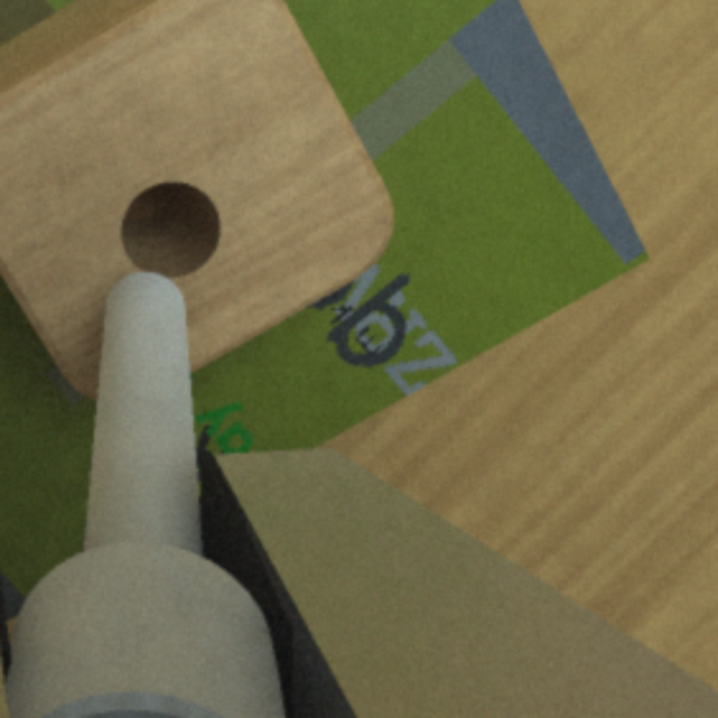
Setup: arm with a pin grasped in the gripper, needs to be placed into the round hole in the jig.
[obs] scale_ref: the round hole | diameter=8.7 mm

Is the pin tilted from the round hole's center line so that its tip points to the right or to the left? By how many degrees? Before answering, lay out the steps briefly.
Tip at (145, 309)
50 mm back along its center line: (142, 620)
If it were straight, that would be at (312, 615)
The difference has a component of 165.9 px to the left
At about 18.87 px/mm, that's 165.9 / 18.87 = 8.8 mm
Its tail end leans asin(8.8 / 50) = 10° that way, so its tip points to the right
Answer: Right, 10°
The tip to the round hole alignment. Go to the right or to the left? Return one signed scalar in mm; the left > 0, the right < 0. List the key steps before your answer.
Tip at (145, 309), round hole at (170, 230)
Gap along the axis ≈ 2.2 mm
Pushed straight in, it lands at (141, 301)
Its miss has a component of 27.6 px to the left
Scale that way ≈ 11.38 px/mm
Offset = 27.6 / 11.38 = 2.4 mm
Answer: -2.4
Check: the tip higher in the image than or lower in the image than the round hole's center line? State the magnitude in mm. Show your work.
Tip at (145, 309), round hole at (170, 230)
Gap along the axis ≈ 2.2 mm
Pushed straight in, it lands at (141, 301)
Its miss has a component of 70.8 px toward the bottom of the picture
Scale that way ≈ 11.01 px/mm
Offset = 70.8 / 11.01 = 6.4 mm
Answer: Lower, 6.4 mm
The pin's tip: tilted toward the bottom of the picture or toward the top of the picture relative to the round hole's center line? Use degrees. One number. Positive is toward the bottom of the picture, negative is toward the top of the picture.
-1
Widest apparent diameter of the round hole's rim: 101 px
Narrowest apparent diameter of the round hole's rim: 95 px
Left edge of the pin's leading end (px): (105, 307)
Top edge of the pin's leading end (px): (146, 272)
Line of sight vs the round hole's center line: 19°
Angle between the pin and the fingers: 11°
